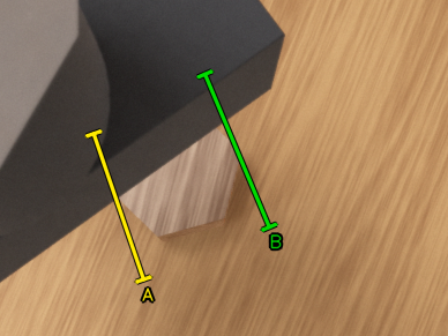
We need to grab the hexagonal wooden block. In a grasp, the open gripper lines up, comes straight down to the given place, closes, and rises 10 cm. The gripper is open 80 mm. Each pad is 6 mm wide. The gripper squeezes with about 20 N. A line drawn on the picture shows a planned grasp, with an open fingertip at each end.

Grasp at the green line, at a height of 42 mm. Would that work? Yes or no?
No
